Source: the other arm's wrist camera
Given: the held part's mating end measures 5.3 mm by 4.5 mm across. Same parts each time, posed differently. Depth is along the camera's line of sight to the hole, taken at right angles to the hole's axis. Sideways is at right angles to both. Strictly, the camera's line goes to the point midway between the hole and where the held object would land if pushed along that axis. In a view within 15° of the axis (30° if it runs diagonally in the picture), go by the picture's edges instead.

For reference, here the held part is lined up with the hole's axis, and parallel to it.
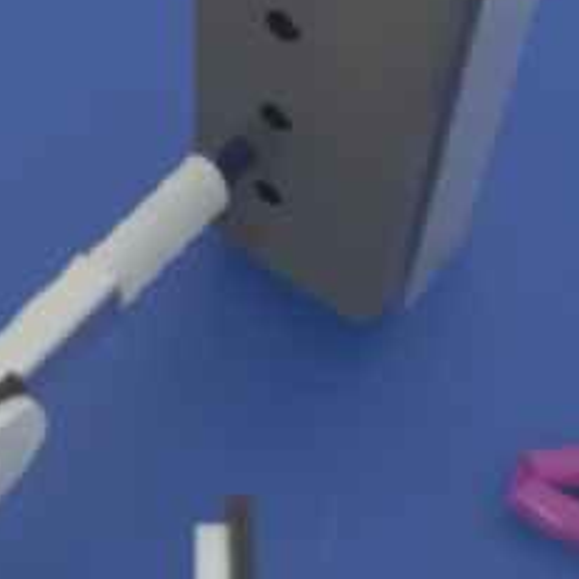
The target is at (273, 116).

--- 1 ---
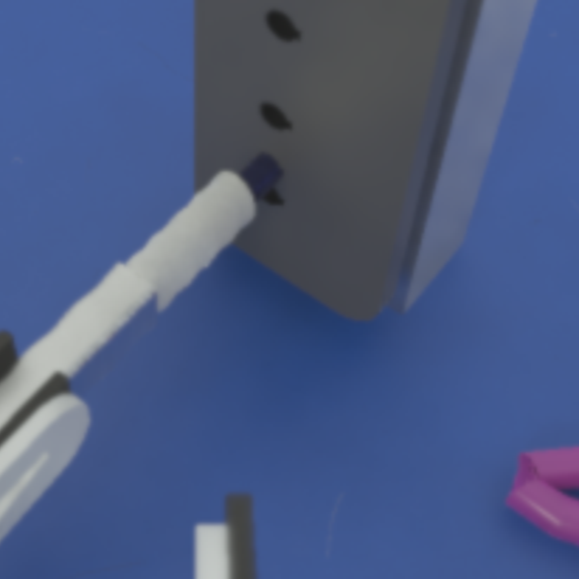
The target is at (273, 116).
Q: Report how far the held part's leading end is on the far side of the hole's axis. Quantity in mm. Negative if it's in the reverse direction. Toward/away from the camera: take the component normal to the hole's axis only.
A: 9.9
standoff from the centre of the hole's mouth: 0.2 mm

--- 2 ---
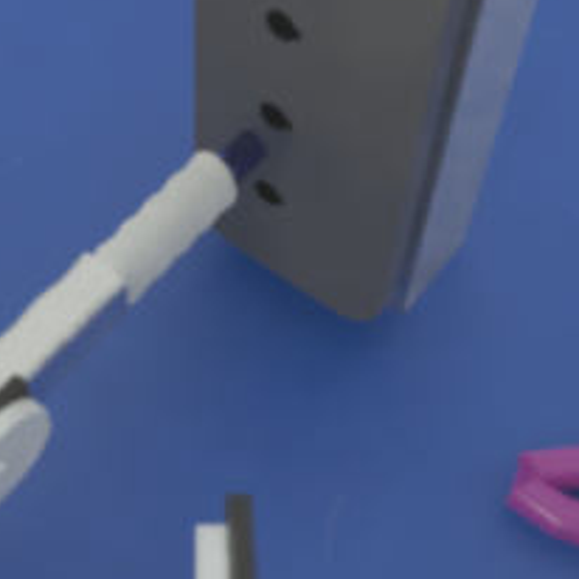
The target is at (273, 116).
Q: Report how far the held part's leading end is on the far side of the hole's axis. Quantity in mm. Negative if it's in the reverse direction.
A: -2.6
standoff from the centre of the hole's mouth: 7.0 mm

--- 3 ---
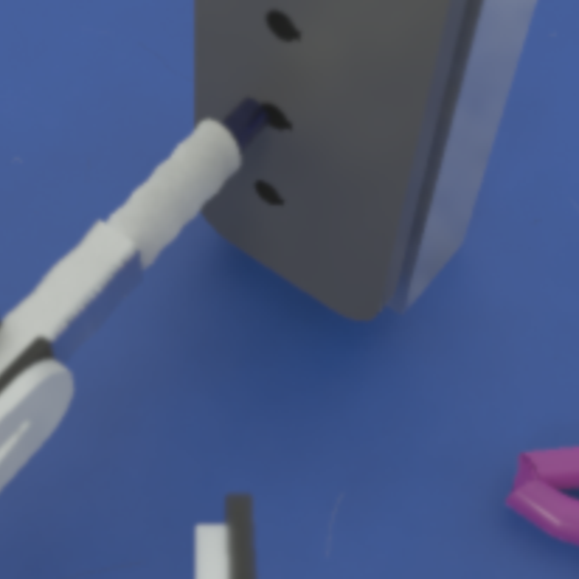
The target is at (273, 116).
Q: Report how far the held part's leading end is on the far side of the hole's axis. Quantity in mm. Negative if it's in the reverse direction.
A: 1.9
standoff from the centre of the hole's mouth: 0.3 mm

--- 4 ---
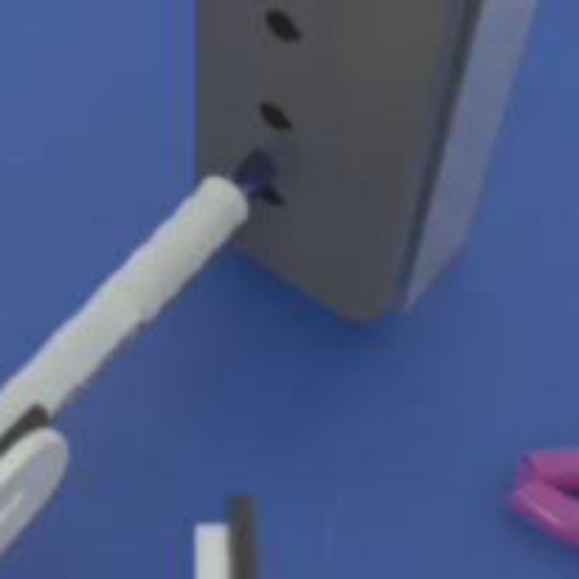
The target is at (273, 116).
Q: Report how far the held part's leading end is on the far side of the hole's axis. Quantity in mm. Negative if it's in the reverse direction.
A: -1.6
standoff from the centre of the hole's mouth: 7.4 mm
